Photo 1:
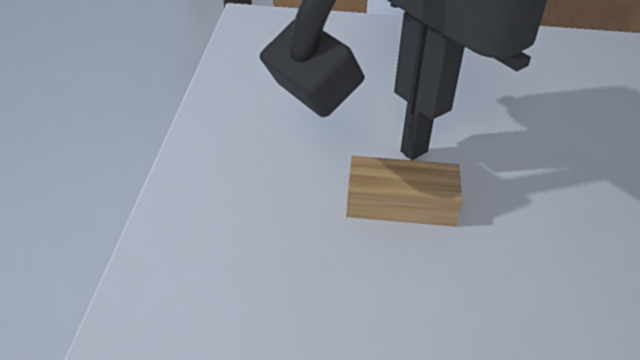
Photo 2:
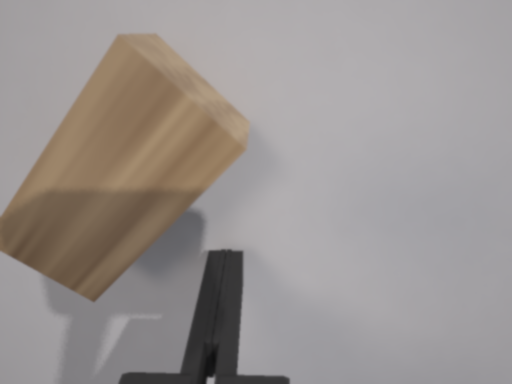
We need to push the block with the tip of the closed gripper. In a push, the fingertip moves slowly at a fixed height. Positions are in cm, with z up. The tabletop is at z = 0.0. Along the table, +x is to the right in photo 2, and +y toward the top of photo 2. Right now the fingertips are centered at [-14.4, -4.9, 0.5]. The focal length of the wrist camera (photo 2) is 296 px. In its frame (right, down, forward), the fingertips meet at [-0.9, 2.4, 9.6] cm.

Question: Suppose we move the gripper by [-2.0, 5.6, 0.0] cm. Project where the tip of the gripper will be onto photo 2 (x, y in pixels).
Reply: [131, 82]

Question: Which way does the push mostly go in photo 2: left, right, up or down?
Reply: up

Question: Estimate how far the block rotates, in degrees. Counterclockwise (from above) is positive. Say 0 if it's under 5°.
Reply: 46
